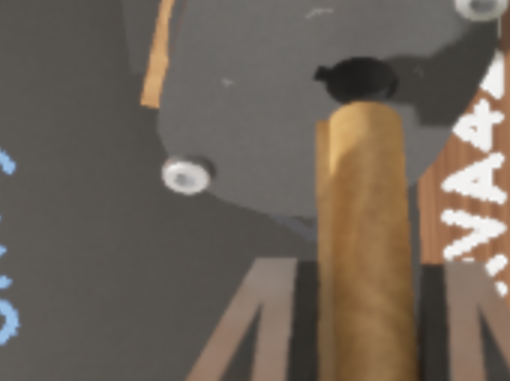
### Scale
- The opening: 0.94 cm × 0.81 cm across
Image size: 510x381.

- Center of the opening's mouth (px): (361, 83)
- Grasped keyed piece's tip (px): (365, 123)
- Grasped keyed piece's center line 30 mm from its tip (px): (375, 375)
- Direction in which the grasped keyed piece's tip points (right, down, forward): [-0.03, -0.83, 0.55]
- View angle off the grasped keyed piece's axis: 49.8°
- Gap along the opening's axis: 6.8 mm

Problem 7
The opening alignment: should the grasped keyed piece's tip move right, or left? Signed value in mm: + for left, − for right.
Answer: 0.3

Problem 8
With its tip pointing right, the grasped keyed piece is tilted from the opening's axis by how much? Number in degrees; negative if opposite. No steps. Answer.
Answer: -0.9

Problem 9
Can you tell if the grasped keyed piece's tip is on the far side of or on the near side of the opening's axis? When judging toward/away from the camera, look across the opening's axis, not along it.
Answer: Near side

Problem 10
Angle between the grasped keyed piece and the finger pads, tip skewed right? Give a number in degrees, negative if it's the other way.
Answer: -2.7

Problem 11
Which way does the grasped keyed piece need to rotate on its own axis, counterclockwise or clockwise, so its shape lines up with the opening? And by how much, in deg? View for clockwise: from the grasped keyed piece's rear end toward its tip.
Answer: Clockwise, 18.6°

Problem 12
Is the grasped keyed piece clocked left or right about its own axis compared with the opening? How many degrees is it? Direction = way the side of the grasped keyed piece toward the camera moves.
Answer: Left, 18.6°
